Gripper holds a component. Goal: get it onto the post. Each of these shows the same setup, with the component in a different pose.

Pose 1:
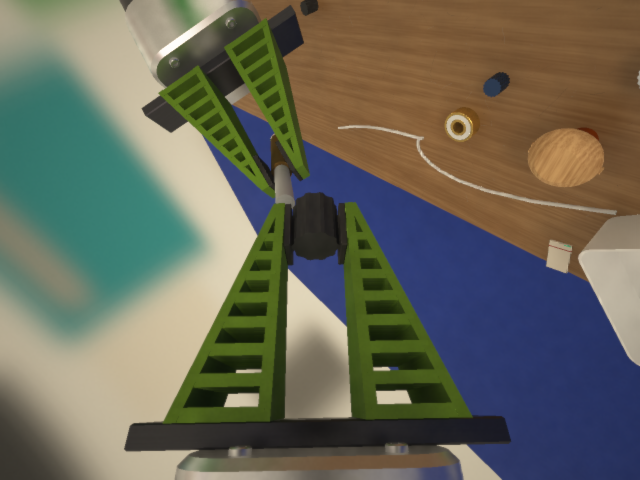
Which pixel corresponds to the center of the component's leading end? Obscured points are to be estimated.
[314, 207]
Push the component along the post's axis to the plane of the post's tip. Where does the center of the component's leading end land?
[313, 201]

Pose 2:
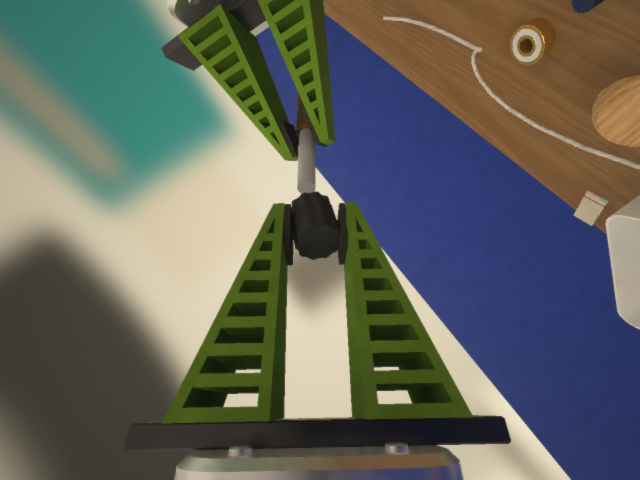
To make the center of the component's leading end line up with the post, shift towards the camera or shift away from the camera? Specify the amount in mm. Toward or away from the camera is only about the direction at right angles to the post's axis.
0.0 mm
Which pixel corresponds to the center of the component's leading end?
[310, 209]
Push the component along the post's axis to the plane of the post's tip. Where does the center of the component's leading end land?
[310, 187]

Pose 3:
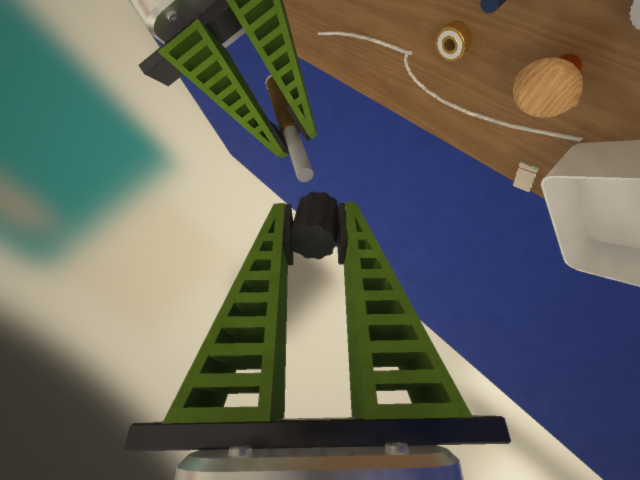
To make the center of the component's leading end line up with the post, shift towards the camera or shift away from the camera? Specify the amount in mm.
away, 2.5 mm
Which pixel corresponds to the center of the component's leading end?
[318, 209]
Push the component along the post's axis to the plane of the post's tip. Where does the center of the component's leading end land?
[305, 170]

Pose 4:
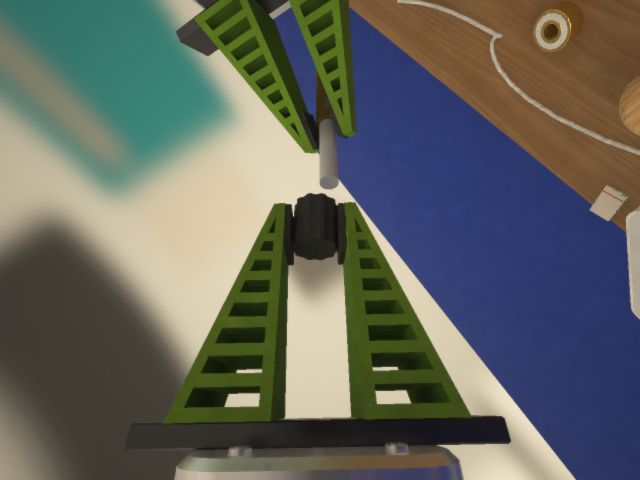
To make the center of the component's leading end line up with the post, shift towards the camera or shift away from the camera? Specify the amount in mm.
towards, 3.7 mm
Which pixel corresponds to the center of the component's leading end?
[316, 206]
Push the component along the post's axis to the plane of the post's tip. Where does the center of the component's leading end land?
[316, 189]

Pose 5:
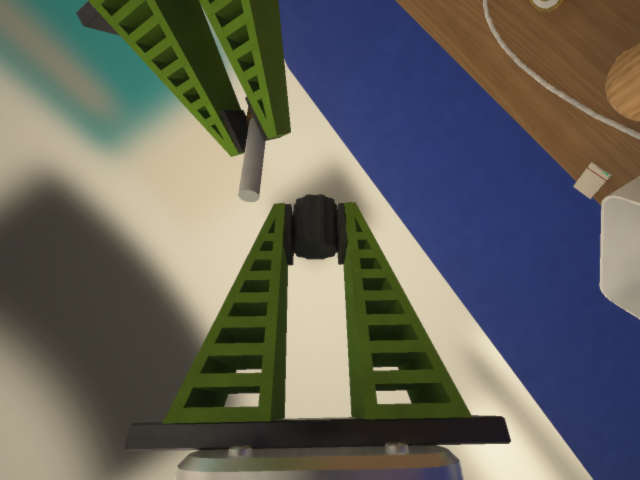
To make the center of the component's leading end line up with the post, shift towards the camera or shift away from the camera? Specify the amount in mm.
towards, 2.0 mm
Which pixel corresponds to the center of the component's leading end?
[315, 205]
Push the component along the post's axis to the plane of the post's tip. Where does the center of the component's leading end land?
[315, 204]

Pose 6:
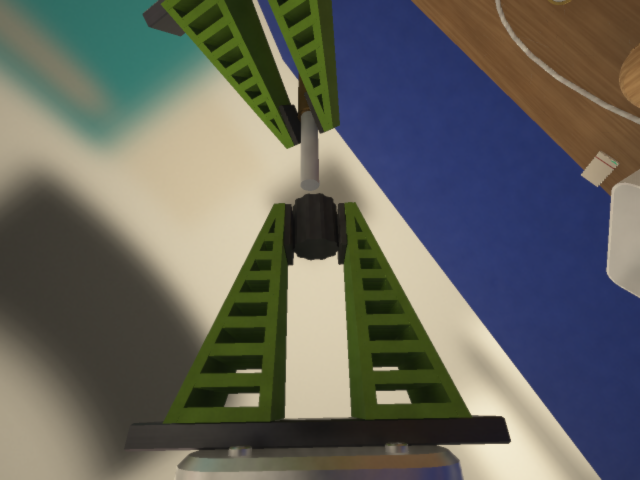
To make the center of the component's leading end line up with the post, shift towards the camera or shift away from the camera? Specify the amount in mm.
towards, 0.1 mm
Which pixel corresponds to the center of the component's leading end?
[314, 206]
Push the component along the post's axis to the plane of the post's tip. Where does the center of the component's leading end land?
[314, 185]

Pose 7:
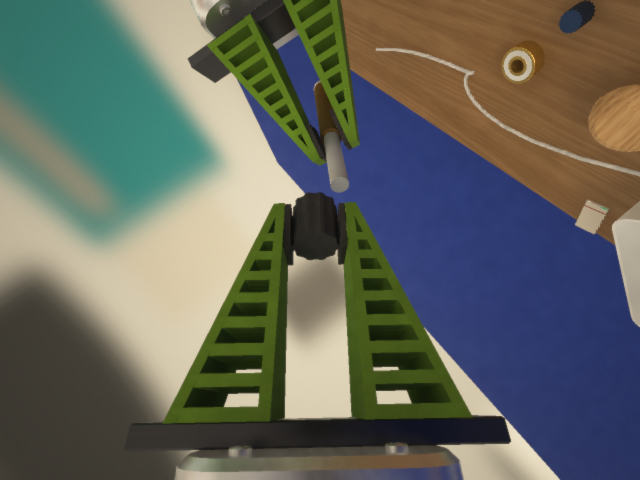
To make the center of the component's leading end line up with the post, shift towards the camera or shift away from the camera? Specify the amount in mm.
towards, 1.1 mm
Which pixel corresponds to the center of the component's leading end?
[314, 207]
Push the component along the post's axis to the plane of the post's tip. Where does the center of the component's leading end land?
[313, 190]

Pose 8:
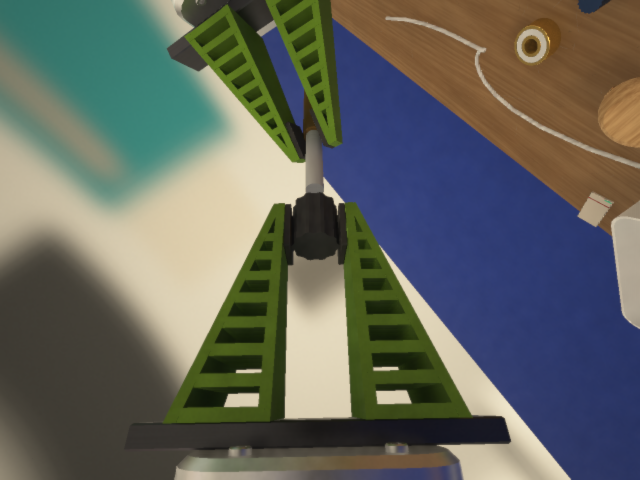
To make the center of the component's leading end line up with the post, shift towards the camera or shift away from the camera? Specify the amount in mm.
0.0 mm
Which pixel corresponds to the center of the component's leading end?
[314, 207]
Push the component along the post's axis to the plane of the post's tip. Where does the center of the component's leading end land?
[314, 190]
